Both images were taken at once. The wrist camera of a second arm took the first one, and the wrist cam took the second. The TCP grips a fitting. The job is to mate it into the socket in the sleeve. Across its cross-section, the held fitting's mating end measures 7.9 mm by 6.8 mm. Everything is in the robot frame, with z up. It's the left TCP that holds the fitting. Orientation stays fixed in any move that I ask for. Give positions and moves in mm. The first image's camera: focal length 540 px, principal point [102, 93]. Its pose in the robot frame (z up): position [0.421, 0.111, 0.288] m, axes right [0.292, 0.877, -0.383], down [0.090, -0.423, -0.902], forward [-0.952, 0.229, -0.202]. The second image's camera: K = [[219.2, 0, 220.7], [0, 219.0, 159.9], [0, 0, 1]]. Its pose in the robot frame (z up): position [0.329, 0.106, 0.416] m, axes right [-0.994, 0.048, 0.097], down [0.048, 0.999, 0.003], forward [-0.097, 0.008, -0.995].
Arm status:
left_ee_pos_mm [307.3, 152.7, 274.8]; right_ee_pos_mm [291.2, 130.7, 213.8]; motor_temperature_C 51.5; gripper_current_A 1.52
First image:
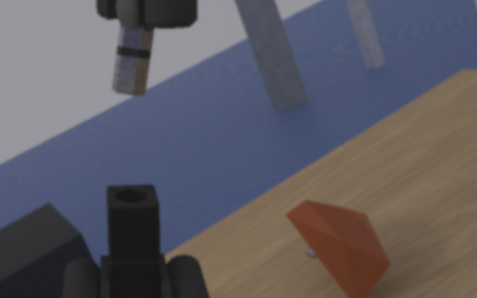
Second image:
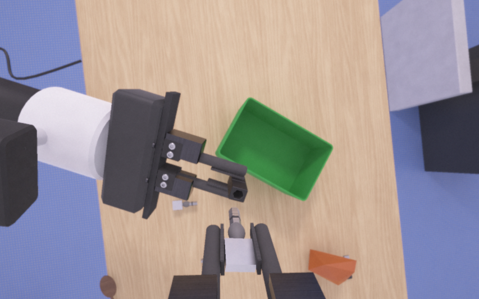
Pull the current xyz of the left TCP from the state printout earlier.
[307.3, 152.7, 274.8]
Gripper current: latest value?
1.52 A
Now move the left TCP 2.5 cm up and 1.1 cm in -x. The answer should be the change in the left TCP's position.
[-11.0, 0.0, 25.0]
